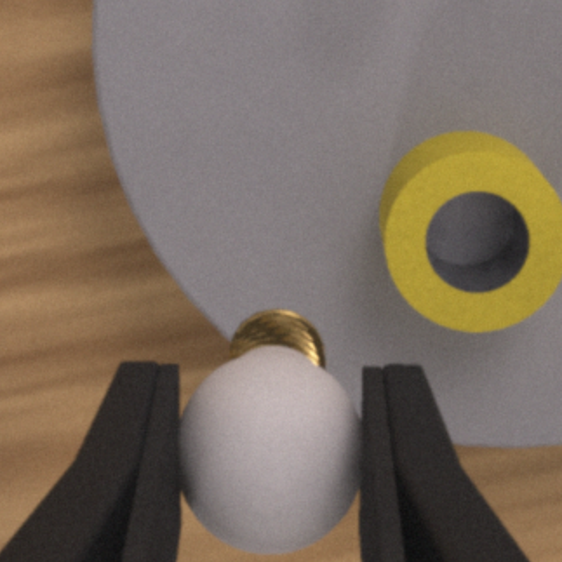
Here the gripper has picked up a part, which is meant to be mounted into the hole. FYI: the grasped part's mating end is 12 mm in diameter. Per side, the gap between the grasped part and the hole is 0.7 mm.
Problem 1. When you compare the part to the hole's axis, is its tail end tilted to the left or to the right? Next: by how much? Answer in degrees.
1 degree left
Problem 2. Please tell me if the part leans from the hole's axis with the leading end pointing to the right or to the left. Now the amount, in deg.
1 degree right
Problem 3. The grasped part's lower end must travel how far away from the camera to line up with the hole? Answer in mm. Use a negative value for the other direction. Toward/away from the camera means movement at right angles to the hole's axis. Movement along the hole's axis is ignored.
-6
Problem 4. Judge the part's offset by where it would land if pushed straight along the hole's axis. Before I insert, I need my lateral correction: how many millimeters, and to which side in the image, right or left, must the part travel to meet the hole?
27 mm, right
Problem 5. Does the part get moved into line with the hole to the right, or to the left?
right
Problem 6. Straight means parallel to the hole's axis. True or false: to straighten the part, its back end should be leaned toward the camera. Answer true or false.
true
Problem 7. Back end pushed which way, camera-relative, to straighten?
Toward the camera.
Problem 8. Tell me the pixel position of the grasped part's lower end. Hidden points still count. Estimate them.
x=277, y=353
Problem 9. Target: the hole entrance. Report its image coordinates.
x=477, y=242
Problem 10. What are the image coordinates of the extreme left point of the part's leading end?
x=231, y=360
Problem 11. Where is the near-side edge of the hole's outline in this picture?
x=468, y=191
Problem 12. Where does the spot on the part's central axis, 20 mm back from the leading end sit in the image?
x=271, y=429
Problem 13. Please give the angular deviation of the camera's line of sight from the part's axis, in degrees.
23
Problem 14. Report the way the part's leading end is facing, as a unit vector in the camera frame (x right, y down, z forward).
[0.03, -0.14, 0.99]
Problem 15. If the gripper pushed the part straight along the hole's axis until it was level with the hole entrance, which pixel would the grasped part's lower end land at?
x=278, y=326
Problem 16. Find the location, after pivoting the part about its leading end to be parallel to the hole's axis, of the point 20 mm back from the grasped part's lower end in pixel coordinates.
x=274, y=422
